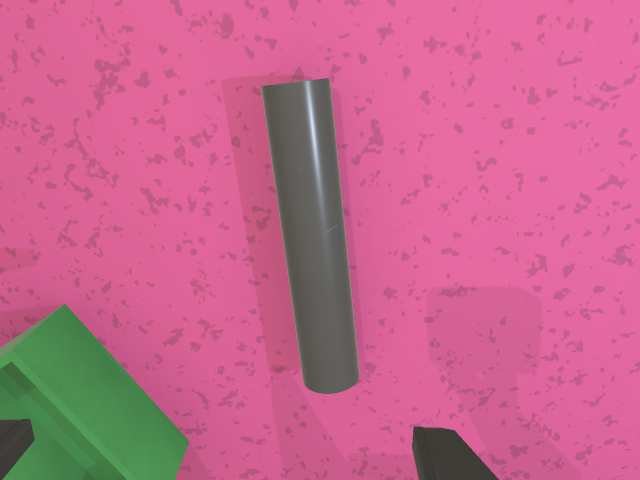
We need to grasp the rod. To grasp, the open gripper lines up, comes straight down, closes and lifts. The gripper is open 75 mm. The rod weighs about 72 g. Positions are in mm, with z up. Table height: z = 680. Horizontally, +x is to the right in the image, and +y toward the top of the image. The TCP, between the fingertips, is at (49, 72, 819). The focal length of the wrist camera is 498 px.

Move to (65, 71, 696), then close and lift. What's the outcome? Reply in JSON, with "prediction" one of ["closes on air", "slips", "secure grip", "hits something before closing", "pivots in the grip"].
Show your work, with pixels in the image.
Open fingertips: (231, 239) and (405, 241)
Their height above the table: 16 mm
Way in: clear.
The fingers overlap it by 12 mm from their tips.
Width at the pads: 27 mm
Once gripped, the pads press on it about 15° from head-on.
Weight: about 72 g
Center of mass: (315, 243), 2 mm horizontally from the middle of where it's gripped
The pads can hold that.
Answer: {"prediction": "secure grip"}

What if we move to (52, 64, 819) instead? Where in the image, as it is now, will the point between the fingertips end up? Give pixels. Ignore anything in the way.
(239, 465)

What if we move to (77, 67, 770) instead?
(352, 333)
